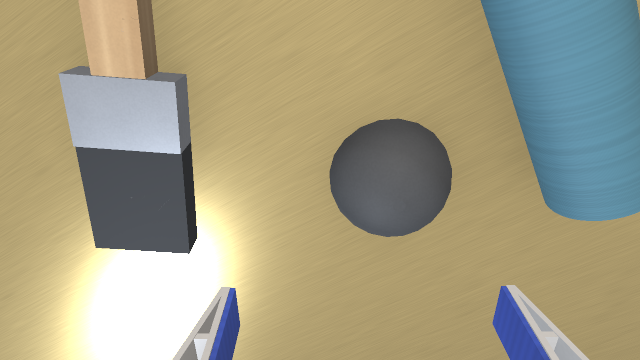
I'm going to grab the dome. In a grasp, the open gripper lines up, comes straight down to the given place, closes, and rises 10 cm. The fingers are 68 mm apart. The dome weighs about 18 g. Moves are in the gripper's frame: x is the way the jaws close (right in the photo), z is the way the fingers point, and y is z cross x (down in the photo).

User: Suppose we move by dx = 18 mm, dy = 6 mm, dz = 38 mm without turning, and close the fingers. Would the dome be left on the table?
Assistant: Yes.

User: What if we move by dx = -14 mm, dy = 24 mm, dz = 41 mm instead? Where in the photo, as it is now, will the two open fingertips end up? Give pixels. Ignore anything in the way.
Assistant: (226, 276) and (405, 275)
